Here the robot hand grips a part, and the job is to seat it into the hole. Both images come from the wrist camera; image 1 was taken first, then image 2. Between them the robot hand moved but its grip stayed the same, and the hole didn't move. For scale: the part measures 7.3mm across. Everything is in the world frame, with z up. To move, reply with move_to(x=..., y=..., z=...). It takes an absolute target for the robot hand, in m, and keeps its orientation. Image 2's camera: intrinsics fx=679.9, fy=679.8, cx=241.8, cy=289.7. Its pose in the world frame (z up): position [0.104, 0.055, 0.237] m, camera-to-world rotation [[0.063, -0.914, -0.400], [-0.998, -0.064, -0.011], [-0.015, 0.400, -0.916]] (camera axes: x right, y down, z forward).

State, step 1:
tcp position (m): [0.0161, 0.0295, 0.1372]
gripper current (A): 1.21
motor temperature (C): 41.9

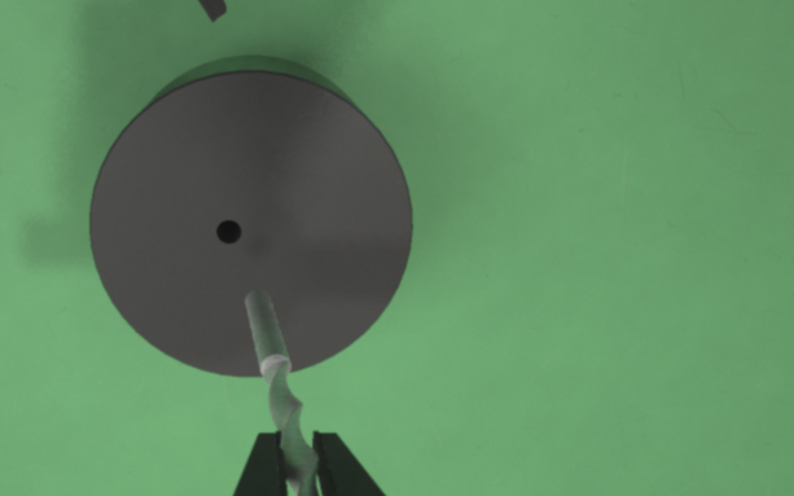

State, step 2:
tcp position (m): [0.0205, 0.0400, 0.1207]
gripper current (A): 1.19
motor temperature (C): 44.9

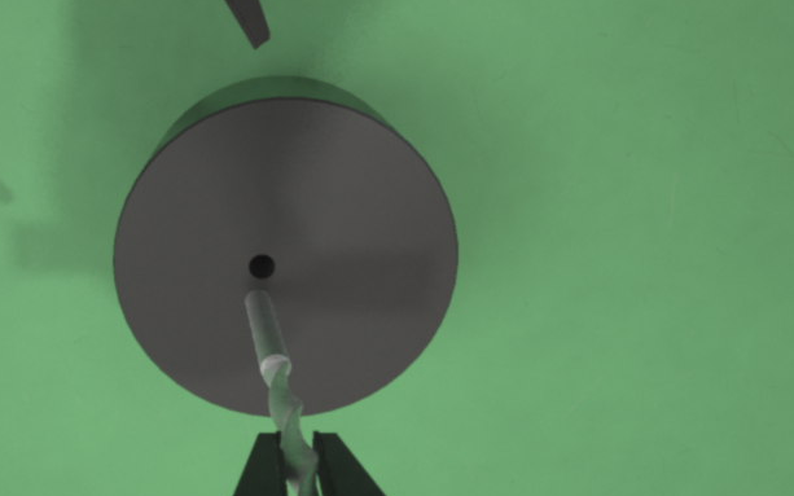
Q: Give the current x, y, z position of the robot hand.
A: [0.0205, 0.0400, 0.1207]

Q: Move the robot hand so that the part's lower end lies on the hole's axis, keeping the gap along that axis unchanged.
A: move_to(x=0.0287, y=0.0393, z=0.1207)

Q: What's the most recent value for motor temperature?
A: 44.9 C

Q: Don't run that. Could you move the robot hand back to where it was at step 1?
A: move_to(x=0.0161, y=0.0295, z=0.1372)
